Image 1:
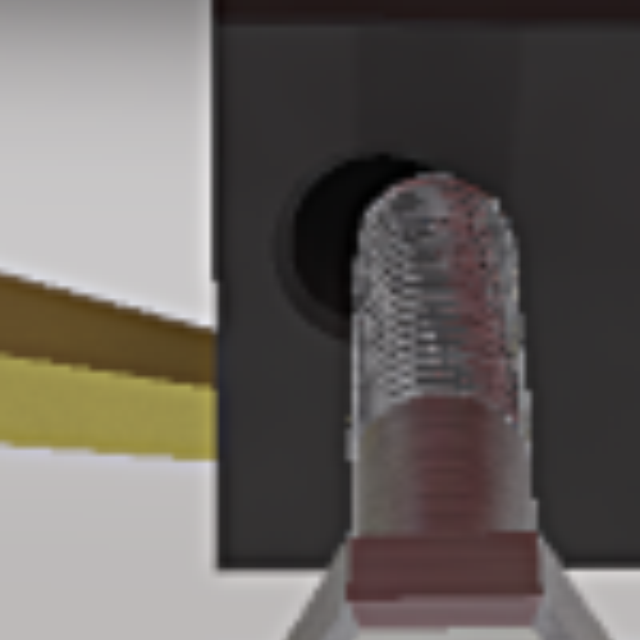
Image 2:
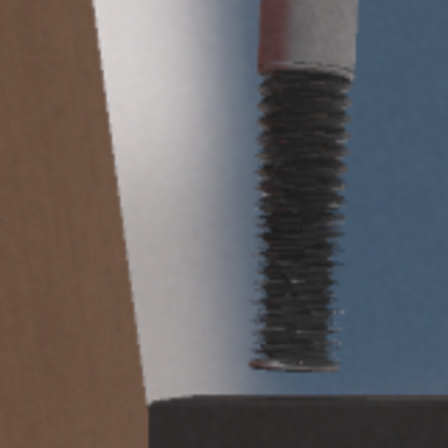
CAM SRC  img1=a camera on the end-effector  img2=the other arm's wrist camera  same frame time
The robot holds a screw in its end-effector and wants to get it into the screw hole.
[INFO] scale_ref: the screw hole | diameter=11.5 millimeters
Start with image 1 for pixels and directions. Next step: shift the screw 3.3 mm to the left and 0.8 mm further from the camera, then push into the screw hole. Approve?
Not yet. Tilt the screw's rear end 3 deg to the right and 2 deg nearer to the camera, pivoting on its tip. Then make that move, and slide it straight in.
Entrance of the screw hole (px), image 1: (381, 247)
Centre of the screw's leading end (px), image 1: (435, 245)
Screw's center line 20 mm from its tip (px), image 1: (439, 393)
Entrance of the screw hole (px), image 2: (305, 398)
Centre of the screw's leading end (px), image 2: (294, 369)
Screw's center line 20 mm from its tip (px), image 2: (302, 170)
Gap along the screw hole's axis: 2.9 mm
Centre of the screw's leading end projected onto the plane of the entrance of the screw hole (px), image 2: (294, 398)
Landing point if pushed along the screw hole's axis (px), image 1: (432, 228)
